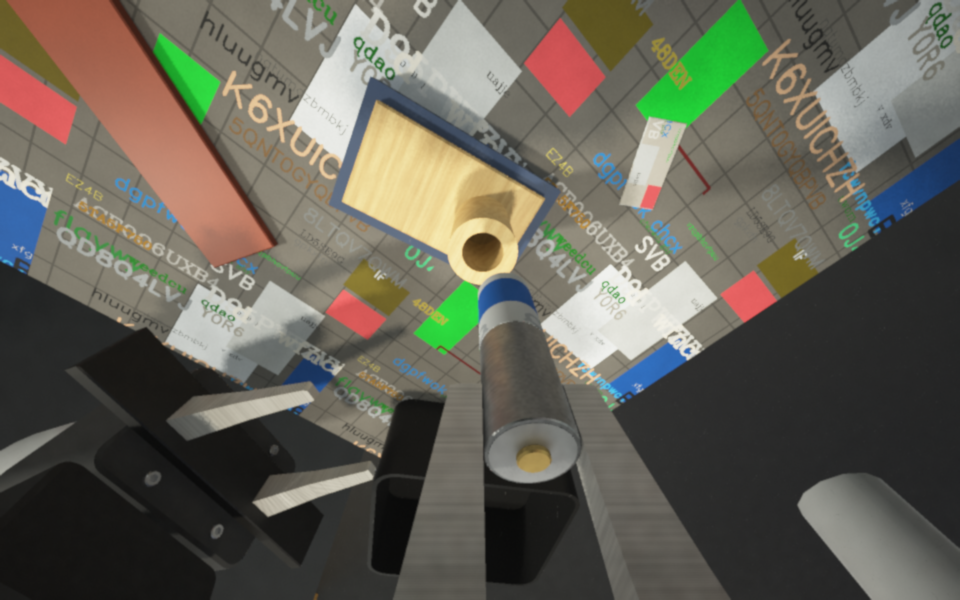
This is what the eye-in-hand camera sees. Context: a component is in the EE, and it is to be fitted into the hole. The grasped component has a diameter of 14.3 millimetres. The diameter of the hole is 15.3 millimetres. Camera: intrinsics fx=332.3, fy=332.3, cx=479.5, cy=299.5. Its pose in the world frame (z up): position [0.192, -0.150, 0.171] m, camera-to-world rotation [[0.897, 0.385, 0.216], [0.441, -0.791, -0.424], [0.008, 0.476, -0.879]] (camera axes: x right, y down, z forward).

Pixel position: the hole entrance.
(482, 252)

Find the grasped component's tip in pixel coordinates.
(503, 295)

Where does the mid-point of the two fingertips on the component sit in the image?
(521, 391)

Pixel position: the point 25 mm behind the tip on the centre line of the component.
(513, 350)

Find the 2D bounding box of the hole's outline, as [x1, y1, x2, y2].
[461, 232, 503, 272]

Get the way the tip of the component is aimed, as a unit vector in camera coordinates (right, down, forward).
[-0.02, -0.47, 0.88]

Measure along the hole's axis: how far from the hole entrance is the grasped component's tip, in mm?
33.5 mm

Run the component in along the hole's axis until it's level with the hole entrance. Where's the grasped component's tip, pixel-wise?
(497, 252)

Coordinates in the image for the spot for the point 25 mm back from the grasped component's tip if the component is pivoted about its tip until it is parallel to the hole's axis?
(511, 350)

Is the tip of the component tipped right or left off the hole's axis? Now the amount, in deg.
1 degree left

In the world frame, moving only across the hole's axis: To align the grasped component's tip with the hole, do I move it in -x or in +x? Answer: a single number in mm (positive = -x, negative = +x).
4.7

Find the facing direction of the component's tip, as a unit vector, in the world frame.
[-0.01, -0.01, -1.00]

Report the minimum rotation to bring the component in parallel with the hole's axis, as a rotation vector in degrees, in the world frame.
[1, -1, 0]
